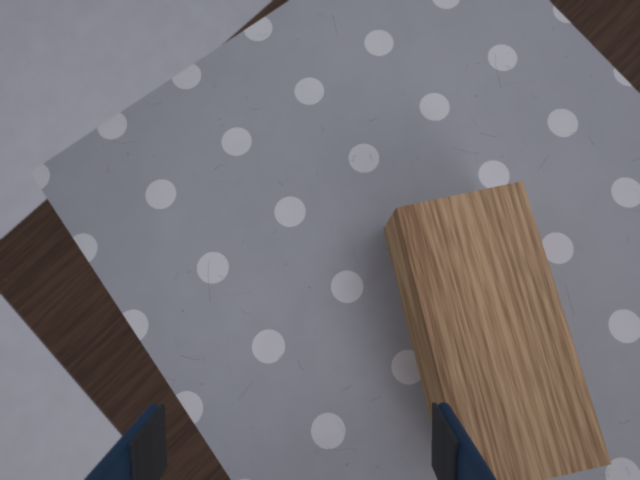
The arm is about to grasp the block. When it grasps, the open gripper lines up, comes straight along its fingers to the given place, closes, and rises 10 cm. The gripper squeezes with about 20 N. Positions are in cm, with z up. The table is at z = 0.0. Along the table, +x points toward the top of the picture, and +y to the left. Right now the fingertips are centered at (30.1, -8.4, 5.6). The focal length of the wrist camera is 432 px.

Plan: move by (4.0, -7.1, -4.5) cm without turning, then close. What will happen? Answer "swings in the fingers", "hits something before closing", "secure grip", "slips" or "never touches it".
secure grip

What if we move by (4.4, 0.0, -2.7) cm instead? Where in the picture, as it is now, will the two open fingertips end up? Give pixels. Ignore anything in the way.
(194, 312) and (411, 311)

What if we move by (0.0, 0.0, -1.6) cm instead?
(180, 425) and (422, 423)
